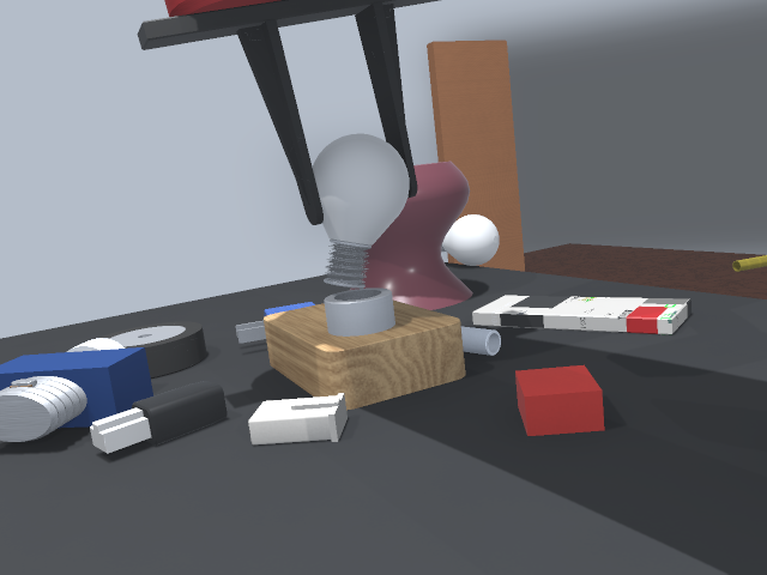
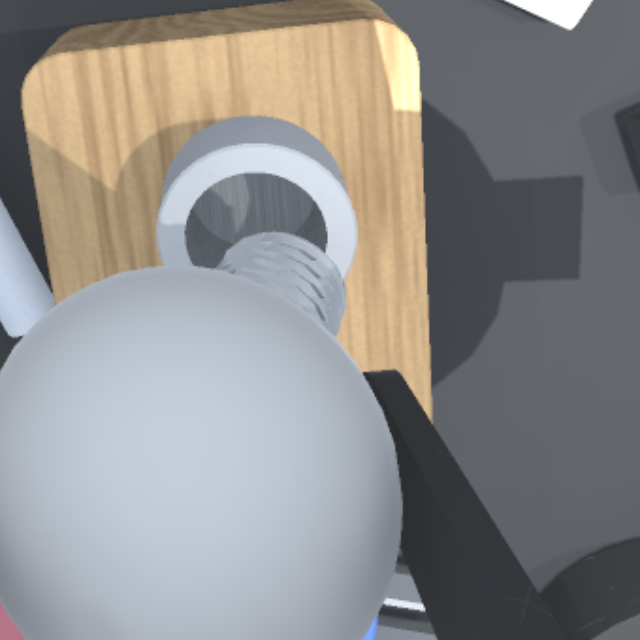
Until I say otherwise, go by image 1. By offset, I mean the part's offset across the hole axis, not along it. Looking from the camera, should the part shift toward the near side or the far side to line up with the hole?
Near side
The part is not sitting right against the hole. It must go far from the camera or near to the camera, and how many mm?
Near to the camera, by 4.2 mm.
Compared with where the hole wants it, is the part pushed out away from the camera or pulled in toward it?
Pushed out
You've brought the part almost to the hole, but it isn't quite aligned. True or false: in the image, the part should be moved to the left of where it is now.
False
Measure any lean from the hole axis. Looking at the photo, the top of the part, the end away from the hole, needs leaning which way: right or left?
left
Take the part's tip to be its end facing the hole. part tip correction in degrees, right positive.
16
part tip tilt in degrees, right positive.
-16
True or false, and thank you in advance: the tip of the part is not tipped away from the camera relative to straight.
True
